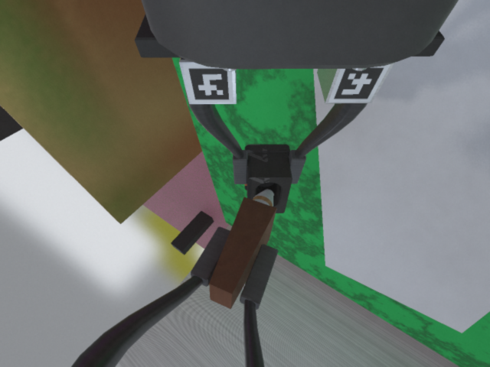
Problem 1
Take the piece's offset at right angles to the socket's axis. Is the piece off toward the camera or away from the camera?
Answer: toward the camera
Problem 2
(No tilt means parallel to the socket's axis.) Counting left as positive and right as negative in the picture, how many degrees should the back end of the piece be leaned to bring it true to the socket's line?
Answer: -21°
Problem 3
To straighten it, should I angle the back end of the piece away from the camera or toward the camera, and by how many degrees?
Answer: Away from the camera, 13 degrees
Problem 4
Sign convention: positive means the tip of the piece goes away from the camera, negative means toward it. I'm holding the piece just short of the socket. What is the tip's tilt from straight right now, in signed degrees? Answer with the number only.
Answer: 13
